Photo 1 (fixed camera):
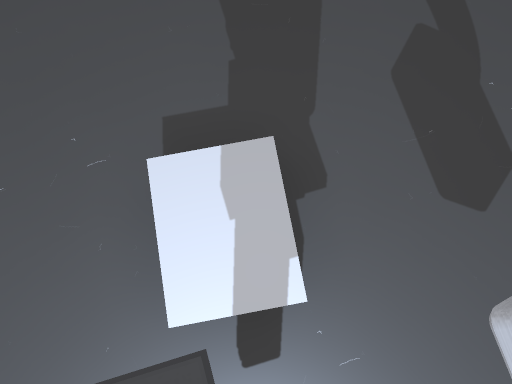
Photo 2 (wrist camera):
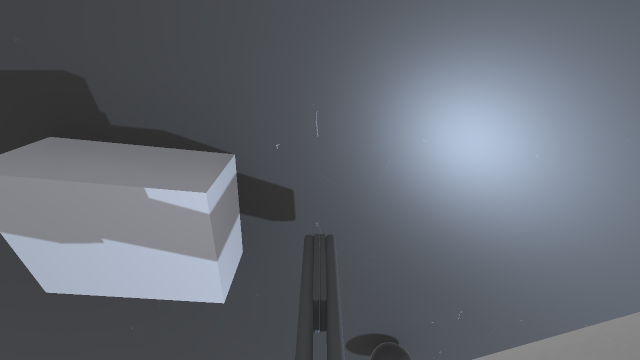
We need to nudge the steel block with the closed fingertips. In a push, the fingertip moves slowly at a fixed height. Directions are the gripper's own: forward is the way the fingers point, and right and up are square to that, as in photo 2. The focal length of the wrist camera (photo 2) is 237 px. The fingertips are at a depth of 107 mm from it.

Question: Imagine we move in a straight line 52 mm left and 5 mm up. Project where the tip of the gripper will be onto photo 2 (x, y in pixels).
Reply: (202, 241)

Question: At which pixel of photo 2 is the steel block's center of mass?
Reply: (140, 223)

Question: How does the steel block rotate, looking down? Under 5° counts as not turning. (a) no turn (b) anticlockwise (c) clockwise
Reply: a

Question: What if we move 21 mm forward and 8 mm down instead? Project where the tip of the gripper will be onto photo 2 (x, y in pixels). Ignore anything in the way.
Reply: (319, 231)
